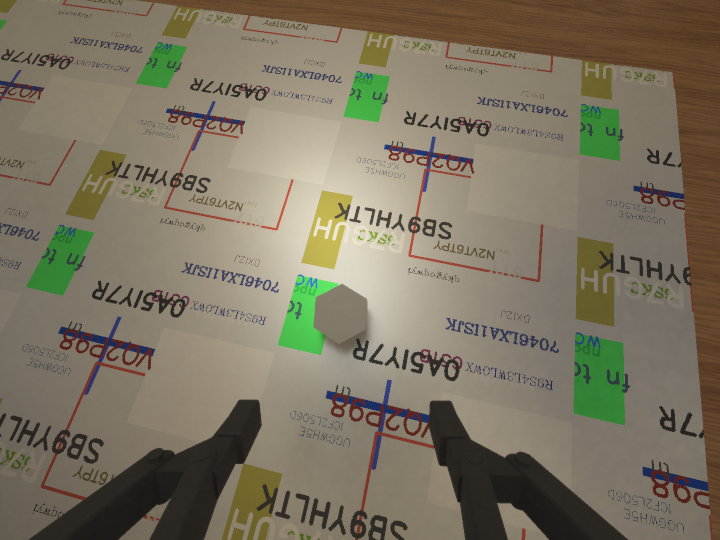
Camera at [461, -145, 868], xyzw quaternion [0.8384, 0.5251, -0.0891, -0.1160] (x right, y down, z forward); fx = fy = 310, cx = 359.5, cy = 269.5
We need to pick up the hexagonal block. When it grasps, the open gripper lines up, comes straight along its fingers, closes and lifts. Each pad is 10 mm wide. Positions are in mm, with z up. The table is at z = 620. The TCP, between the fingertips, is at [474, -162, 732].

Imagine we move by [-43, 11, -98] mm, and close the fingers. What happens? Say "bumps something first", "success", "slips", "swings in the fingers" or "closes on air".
success

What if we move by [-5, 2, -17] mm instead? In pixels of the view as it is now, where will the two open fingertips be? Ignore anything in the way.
[272, 396] and [420, 396]

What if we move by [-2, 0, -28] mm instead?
[278, 400] and [416, 401]

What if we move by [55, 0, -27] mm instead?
[324, 525] and [479, 527]

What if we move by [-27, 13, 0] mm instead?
[267, 339] and [424, 339]
